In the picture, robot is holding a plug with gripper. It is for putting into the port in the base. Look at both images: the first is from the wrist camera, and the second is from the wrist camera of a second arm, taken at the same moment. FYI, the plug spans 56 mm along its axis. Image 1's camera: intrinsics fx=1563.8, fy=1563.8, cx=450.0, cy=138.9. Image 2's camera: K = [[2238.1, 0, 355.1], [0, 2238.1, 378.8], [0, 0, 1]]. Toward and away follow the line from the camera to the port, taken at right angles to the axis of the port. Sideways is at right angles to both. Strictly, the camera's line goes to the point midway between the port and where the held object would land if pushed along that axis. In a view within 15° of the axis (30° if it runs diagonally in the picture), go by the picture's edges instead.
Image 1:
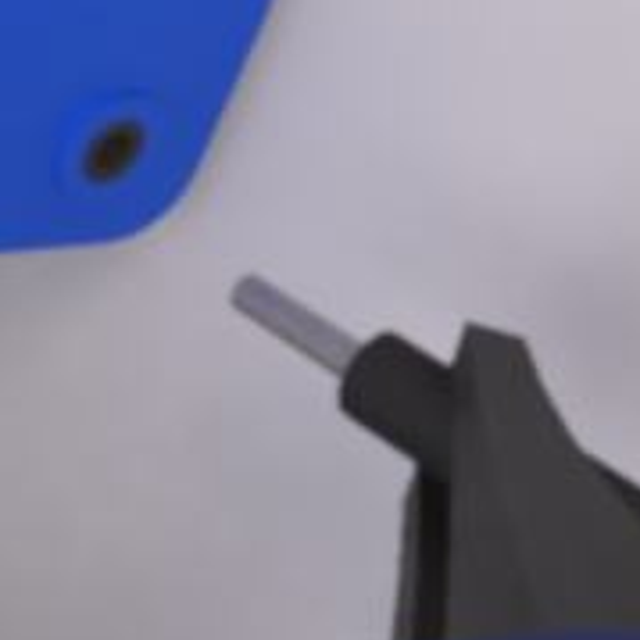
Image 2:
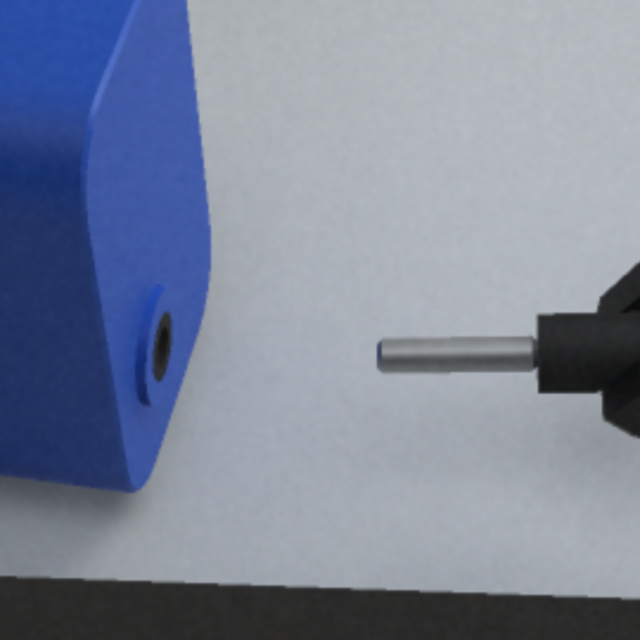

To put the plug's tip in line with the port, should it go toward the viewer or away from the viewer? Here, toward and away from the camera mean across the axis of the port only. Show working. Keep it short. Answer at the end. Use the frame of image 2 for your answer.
Image 2: tip at [377, 356], port at [162, 346]
Image 1: tip at [241, 289], port at [113, 151]
Let g be the gap along the axis, d the offset away from image 2's camera, and s the offset downward in image 2
s ≈ -2.0 mm
In image 2 it looks 24.0 mm out along the axis: 0.97 g + 0.23 d = 24.0
In image 1 it looks 1.7 mm across the axis (down is positive): -0.95 d + 0.3 s = 1.7
Solving: g = 25.3 mm, d = -2.4 mm
Answer: away

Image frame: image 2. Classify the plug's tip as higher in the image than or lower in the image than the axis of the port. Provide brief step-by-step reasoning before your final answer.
Tip at [377, 356], port at [162, 346]
Gap along the axis ≈ 25.3 mm
Pushed straight in, it lands at [159, 328]
Its miss has a component of 17.4 px toward the top of the picture
Scale that way ≈ 8.71 px/mm
Offset = 17.4 / 8.71 = 2.0 mm
Answer: higher

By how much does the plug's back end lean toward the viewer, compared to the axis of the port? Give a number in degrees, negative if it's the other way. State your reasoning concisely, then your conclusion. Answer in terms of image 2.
If it were straight, the plug would be seen about 82° from end-on
It's seen about 87° from end-on
Its back end leans 87 - 82 = 5° away from the viewer, so its tip points toward the viewer
Answer: -5

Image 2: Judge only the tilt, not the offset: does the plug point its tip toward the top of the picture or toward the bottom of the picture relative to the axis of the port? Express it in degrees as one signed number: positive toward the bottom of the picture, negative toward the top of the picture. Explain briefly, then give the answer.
Tip at [377, 356]
20 mm back along its center line: [555, 353]
If it were straight, that would be at [554, 378]
The difference has a component of 24.8 px toward the top of the picture
At about 8.96 px/mm, that's 24.8 / 8.96 = 2.8 mm
Its back end leans asin(2.8 / 20) = 8° that way, so its tip points toward the bottom of the picture
Answer: +8

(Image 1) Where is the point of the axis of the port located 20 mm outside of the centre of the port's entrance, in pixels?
[230, 255]

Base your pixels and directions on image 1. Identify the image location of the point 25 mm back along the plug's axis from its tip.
[427, 410]

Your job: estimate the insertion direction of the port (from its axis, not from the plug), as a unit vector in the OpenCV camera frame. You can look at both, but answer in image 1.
[-0.70, -0.53, 0.48]

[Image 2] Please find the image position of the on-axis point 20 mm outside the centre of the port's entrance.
[332, 368]

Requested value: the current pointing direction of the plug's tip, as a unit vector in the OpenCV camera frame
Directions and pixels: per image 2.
[-1.00, 0.01, 0.06]

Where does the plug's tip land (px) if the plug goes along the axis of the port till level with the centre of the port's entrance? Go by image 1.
[91, 152]
